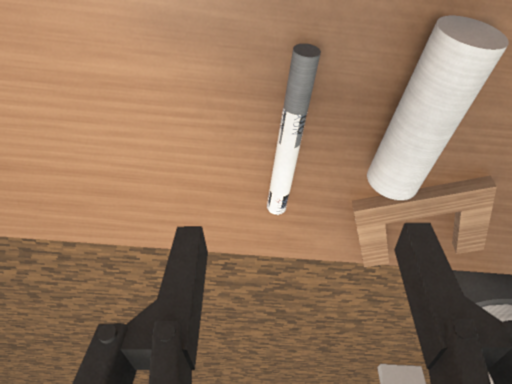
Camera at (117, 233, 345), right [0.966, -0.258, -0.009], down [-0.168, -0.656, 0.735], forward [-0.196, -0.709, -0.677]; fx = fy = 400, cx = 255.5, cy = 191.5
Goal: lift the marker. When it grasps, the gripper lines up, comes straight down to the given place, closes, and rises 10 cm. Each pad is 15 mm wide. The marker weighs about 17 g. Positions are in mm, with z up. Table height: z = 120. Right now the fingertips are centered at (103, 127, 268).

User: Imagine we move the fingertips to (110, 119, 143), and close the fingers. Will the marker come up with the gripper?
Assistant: No.

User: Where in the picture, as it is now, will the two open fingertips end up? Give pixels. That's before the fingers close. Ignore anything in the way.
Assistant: (242, 62) and (357, 58)

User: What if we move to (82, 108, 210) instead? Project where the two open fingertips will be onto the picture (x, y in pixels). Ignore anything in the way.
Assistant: (189, 170) and (324, 167)

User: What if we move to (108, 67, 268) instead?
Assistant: (263, 317) and (410, 316)
